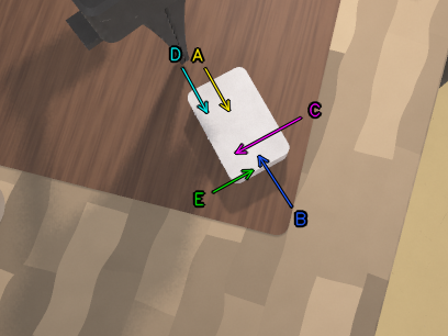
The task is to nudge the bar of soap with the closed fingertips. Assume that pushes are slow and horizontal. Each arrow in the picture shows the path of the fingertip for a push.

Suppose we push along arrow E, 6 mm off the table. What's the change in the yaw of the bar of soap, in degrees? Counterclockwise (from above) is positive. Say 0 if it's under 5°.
20
